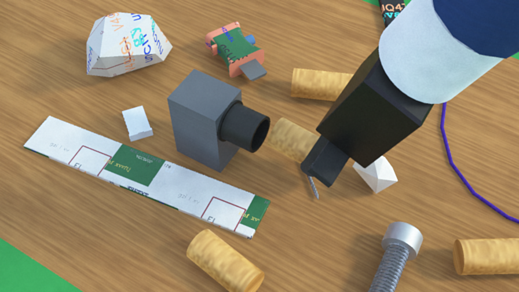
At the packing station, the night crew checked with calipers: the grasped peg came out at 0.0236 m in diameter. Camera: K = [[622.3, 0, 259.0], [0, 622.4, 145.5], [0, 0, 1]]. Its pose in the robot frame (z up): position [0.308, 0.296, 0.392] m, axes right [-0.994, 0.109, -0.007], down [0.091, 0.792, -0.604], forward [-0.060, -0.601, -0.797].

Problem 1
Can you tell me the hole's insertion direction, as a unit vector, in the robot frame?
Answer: [0.79, -0.61, 0.00]
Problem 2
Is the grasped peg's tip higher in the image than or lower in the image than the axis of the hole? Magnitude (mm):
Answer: Higher, 7 mm
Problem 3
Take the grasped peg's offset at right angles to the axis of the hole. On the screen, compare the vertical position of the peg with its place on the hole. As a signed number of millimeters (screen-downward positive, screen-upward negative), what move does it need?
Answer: +7 mm
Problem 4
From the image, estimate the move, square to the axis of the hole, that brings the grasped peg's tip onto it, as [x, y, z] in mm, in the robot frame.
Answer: [9.6, 12.5, 10.8]
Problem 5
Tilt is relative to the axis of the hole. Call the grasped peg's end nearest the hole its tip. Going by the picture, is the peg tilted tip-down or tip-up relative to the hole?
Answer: tip-up
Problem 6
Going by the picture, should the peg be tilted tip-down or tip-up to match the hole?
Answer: tip-down
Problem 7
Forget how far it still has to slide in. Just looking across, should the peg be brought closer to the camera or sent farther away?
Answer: closer
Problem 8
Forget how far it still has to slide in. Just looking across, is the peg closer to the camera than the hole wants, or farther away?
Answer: farther away
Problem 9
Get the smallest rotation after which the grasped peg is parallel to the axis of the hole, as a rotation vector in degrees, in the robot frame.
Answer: [3, 4, 1]
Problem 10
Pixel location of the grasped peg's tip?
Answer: x=275, y=131
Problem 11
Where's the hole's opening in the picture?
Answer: x=260, y=134
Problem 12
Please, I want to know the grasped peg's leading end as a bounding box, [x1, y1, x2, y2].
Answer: [267, 117, 284, 145]
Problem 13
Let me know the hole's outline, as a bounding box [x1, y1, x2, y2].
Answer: [251, 119, 268, 150]
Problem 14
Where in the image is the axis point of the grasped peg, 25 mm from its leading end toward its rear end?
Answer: x=305, y=147
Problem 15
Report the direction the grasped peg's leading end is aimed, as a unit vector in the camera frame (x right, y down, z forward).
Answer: [-0.84, -0.47, 0.26]
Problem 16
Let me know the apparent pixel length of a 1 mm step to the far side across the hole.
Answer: 0.5
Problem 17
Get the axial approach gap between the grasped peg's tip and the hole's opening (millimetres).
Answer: 4 mm
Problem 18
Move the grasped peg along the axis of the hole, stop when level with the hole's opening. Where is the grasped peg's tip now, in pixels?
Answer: x=271, y=129
